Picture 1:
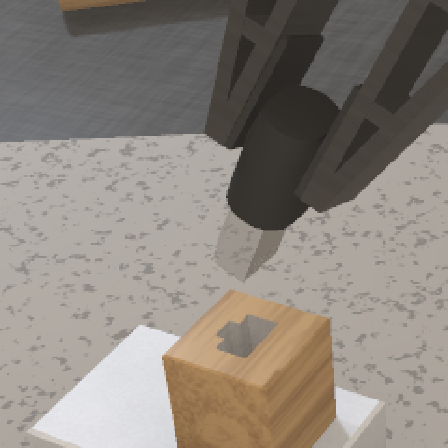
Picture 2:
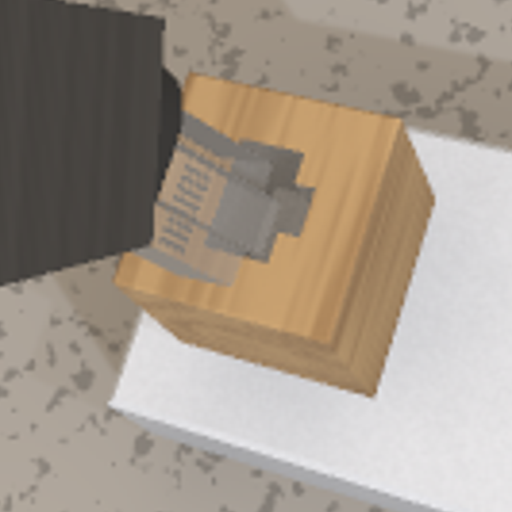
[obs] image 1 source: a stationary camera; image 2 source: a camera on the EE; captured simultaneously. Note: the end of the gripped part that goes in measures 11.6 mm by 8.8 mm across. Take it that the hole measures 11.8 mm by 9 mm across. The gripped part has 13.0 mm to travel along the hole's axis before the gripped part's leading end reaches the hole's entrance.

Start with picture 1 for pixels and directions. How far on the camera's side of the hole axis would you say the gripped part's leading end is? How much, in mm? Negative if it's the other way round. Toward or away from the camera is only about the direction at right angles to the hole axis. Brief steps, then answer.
Picture 1: lower end at [245, 258], hole at [247, 335]
Picture 2: lower end at [227, 221], hole at [254, 199]
Let g be the gap along the axis, d the offset away from picture 1's camera, and s the offset to the right in picture 1
s ≈ 1.2 mm
In picture 1 it looks 14.3 mm out along the axis: 0.8 g + 0.61 d = 14.3
In picture 2 it looks -0.1 mm out along the axis: 0.4 g - 0.87 d + 0.27 s = -0.1
Solving: g = 13.0 mm, d = 6.4 mm
Answer: -6.4

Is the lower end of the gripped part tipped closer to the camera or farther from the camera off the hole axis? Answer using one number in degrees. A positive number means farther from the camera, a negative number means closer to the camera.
12

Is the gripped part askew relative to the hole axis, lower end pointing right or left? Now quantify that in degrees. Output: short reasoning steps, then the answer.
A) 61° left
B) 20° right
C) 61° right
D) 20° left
Lower end at [245, 258]
30 mm back along its center line: [293, 135]
If it were straight, that would be at [229, 112]
The difference has a component of 60.9 px right
At about 5.88 px/mm, that's 60.9 / 5.88 = 10.4 mm
Its top leans asin(10.4 / 30) = 20° that way, so its lower end points left
Answer: D
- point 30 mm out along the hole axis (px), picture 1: [231, 199]
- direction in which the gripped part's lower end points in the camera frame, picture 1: [-0.29, 0.59, 0.75]
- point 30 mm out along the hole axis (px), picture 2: [166, 82]
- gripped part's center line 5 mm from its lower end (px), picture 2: [192, 202]
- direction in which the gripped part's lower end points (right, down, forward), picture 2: [0.63, 0.38, 0.67]
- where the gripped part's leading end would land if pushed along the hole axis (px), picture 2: [261, 262]
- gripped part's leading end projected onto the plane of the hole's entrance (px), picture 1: [251, 314]

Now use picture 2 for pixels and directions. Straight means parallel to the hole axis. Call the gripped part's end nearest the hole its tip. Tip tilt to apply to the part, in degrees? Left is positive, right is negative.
+23°

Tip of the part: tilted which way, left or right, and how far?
23° to the right
